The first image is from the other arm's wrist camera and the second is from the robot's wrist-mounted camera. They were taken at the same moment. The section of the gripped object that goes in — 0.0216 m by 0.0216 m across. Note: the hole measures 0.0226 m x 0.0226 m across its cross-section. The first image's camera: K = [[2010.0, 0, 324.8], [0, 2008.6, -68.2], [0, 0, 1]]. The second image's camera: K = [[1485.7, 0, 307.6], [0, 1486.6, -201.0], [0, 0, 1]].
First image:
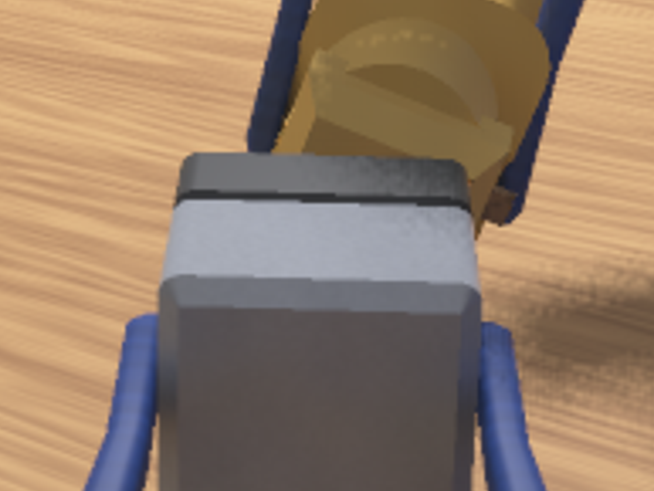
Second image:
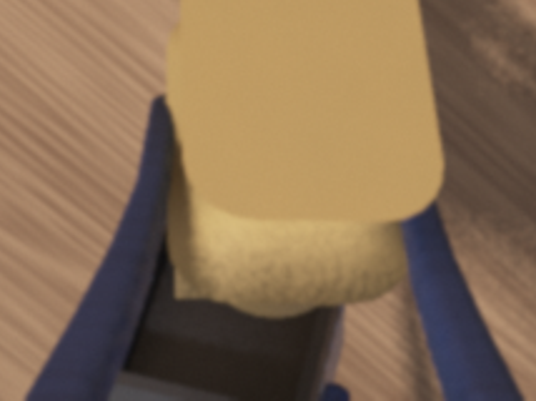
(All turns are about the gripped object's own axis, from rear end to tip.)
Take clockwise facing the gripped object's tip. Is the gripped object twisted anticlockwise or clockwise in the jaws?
clockwise
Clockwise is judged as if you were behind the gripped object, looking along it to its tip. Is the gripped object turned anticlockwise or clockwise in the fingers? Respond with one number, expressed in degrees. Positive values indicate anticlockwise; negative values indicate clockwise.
5
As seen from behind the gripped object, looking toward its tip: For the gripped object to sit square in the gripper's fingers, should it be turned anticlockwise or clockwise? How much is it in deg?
clockwise, 5°
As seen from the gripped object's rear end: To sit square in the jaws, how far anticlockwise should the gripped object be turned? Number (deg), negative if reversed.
-5
